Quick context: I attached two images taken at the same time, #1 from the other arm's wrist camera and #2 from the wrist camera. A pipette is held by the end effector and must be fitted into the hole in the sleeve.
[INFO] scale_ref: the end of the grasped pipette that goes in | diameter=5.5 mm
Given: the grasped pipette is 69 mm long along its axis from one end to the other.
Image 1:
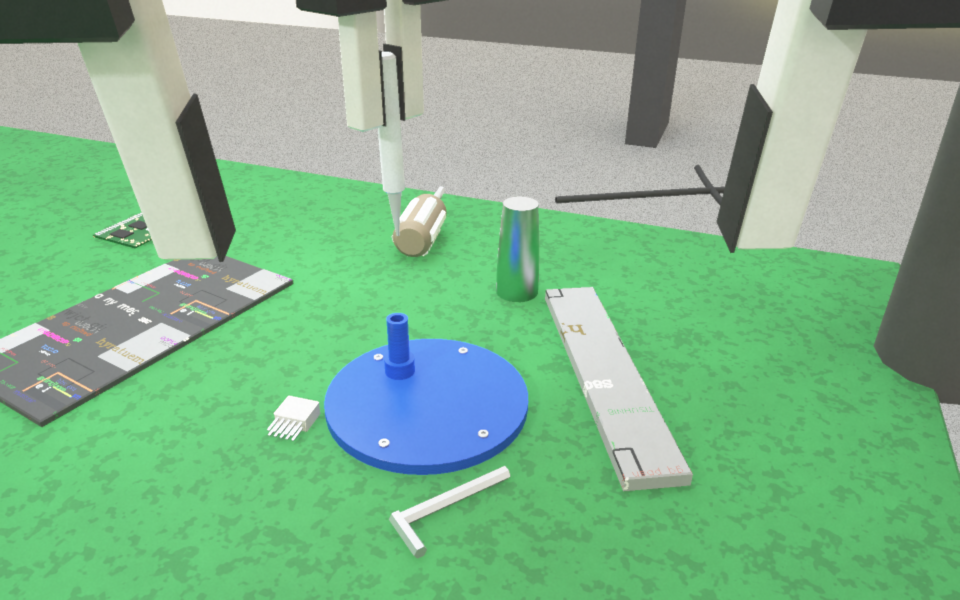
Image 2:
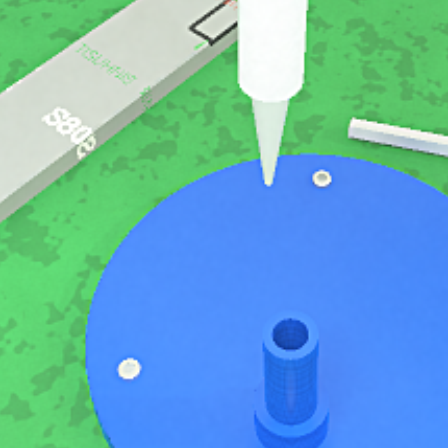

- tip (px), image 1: (397, 235)
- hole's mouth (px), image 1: (397, 318)
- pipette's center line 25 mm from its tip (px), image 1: (393, 175)
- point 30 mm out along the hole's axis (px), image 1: (393, 253)
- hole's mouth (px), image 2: (290, 334)
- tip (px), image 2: (268, 182)
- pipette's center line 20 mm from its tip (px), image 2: (270, 77)
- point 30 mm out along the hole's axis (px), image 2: (288, 213)
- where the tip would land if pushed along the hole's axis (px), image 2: (273, 335)
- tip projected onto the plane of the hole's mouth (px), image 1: (401, 315)
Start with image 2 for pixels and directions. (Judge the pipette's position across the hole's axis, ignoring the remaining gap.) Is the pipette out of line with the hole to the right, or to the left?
left
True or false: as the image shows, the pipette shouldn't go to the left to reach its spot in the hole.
True
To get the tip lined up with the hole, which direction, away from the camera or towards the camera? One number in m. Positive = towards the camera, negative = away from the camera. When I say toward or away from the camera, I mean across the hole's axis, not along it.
0.000
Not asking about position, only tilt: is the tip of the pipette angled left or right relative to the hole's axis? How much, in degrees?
2 deg left
